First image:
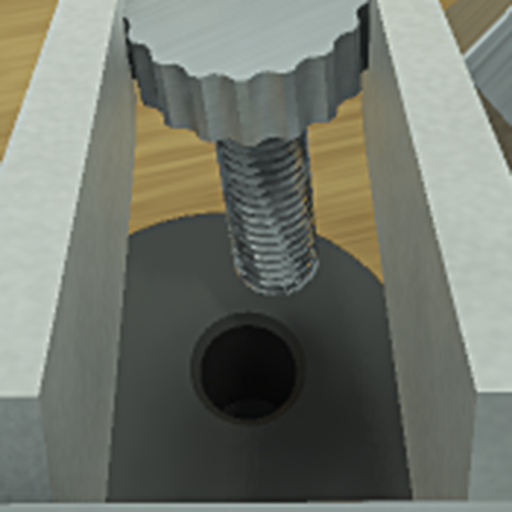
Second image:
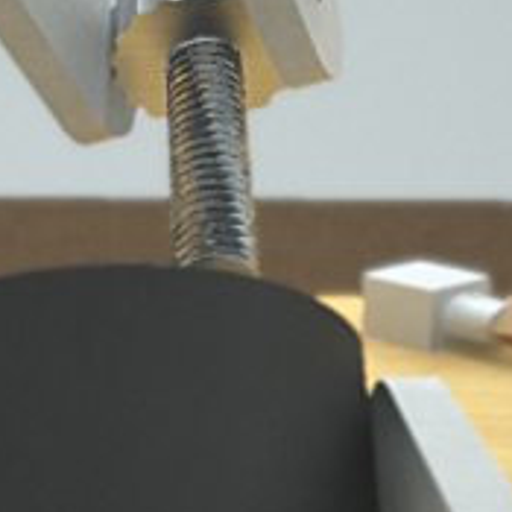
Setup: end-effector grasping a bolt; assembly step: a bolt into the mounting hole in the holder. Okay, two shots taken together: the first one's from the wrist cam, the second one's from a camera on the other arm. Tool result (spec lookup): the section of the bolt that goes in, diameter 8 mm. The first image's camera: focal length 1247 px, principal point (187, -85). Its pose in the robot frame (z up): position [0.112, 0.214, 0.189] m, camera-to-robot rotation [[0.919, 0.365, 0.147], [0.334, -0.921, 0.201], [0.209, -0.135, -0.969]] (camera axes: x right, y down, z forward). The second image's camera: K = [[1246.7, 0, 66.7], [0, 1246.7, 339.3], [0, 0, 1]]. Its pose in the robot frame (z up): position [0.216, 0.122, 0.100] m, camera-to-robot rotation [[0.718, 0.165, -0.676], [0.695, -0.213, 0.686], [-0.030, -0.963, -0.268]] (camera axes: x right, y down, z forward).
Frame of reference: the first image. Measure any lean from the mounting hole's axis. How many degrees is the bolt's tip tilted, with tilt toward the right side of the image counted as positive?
4°
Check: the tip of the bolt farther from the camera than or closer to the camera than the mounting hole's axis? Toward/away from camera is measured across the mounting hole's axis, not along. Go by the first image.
farther
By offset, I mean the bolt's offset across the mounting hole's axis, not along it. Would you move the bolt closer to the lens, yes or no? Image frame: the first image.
Yes
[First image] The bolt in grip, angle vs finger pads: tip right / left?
right
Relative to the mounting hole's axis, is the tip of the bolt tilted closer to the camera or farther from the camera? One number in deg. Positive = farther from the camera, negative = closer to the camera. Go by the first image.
-8
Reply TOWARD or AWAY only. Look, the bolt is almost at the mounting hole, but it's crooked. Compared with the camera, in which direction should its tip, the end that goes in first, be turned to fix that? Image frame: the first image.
AWAY
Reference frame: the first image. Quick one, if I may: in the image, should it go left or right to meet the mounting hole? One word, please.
left
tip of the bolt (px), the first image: (276, 262)
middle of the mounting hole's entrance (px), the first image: (247, 367)
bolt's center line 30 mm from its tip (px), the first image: (247, 27)
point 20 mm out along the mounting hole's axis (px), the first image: (242, 266)
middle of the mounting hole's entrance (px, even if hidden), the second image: (162, 373)
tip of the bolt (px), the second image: (215, 282)
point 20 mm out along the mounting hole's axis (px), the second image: (157, 168)
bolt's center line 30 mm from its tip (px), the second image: (202, 42)
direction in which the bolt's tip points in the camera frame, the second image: [-0.02, 0.85, -0.53]
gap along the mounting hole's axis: 10.2 mm
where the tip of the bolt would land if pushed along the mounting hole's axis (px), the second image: (220, 388)
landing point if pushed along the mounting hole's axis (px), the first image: (277, 312)
